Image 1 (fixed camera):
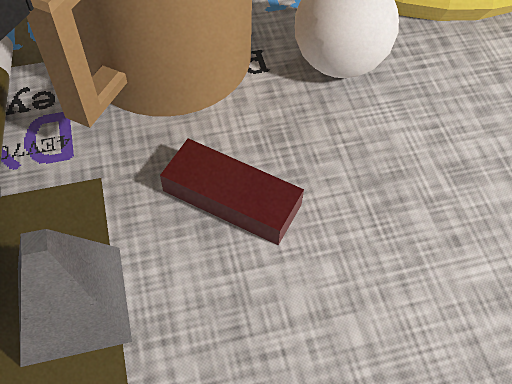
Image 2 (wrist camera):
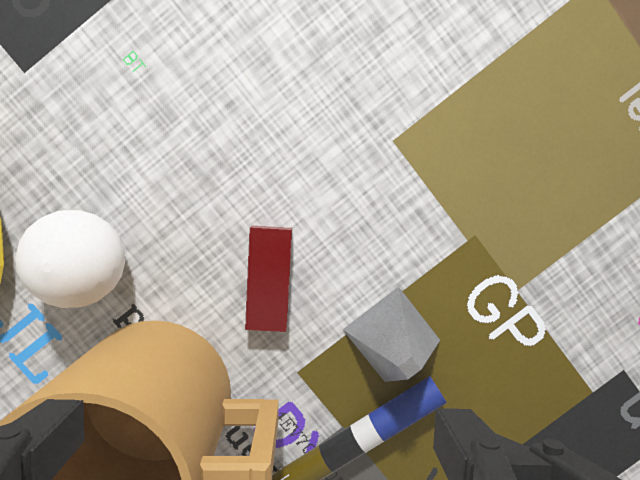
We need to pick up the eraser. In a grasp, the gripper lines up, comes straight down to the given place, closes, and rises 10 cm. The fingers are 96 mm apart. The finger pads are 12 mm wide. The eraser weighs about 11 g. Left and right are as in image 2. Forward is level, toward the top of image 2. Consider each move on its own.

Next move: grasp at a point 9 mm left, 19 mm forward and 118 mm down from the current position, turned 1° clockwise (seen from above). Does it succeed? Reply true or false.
false

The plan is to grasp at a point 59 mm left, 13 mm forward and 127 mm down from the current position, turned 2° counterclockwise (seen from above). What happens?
A finger hits the ball on the way in.

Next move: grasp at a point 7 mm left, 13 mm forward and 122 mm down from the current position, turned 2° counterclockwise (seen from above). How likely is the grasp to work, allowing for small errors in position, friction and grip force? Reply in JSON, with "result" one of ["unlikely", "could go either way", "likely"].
{"result": "could go either way"}
